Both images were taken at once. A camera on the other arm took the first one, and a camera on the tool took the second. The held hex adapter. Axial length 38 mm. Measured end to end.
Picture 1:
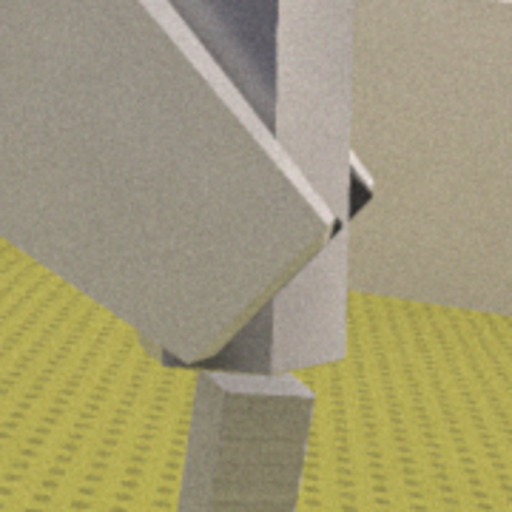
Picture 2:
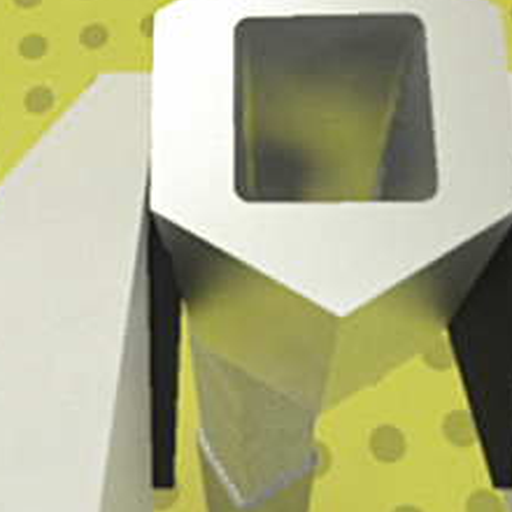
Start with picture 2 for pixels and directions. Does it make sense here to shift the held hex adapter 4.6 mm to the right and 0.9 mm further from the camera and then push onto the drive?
No. That move goes the wrong way. Tilt the held hex adapter's upper end 8° further from the camera, pivoting on its lower end. Roll it 33° anticlockwise, as seen from its upper end. Move the held hex adapter 4.6 mm to the left and 0.9 mm further from the camera. Then guide it straight on.
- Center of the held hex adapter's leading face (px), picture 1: (239, 354)
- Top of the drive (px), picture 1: (256, 379)
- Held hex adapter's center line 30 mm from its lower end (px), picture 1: (243, 39)
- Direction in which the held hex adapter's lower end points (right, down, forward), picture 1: [-0.01, 0.99, 0.13]
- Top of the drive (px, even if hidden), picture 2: (255, 276)
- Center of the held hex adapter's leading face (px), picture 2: (314, 275)
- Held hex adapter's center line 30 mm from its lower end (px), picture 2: (326, 152)
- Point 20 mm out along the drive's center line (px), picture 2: (255, 165)
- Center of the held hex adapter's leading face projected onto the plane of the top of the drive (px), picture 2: (312, 291)
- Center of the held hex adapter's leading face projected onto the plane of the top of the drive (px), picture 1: (233, 387)
